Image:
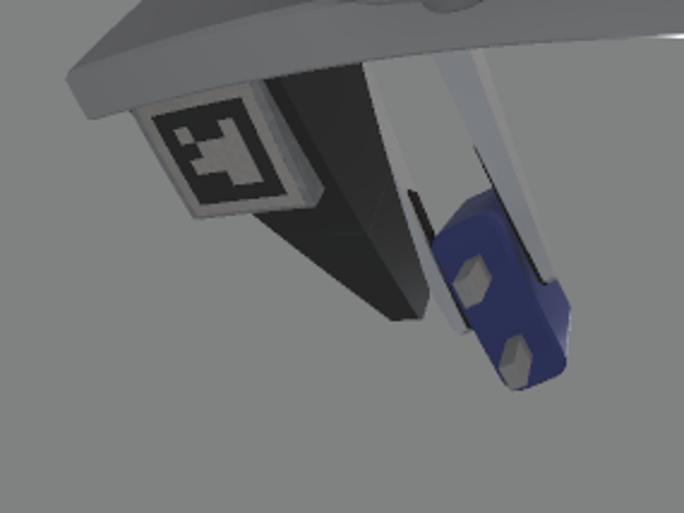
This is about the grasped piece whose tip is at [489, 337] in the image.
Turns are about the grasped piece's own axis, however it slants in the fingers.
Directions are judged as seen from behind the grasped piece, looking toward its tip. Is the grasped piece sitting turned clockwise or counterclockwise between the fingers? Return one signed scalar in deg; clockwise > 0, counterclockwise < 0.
-8

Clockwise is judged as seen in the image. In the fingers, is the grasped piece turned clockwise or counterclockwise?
Clockwise
